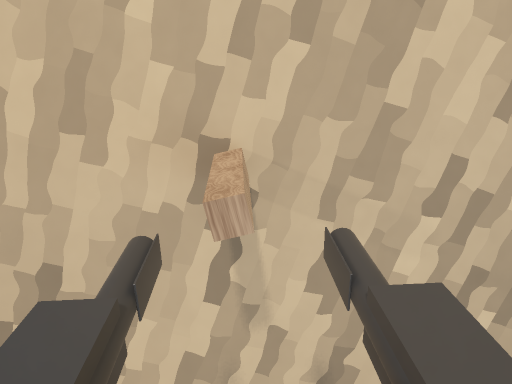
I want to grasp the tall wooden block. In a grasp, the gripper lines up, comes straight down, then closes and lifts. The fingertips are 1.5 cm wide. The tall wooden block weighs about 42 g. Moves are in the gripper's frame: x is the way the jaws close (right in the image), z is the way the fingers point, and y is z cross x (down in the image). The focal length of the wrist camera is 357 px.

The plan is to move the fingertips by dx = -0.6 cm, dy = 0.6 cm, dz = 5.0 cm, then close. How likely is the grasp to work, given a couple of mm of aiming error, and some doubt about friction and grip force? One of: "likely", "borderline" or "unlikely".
borderline

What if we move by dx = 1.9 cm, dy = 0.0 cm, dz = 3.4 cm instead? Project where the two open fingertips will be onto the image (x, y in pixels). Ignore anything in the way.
(210, 215) and (344, 210)

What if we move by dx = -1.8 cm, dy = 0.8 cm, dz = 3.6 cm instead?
(141, 230) and (275, 225)
